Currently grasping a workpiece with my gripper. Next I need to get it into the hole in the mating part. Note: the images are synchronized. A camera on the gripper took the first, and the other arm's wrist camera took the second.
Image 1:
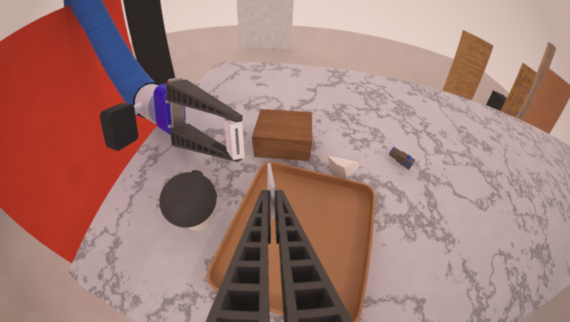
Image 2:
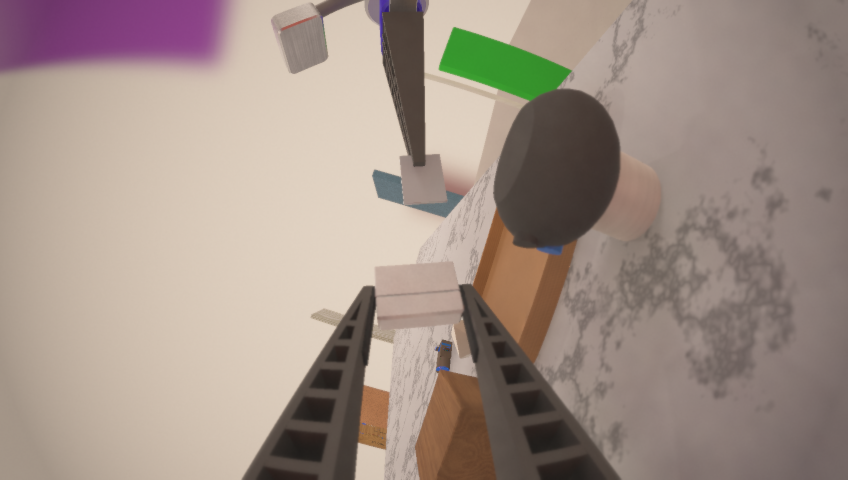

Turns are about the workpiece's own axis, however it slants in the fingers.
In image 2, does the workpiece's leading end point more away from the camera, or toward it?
Toward
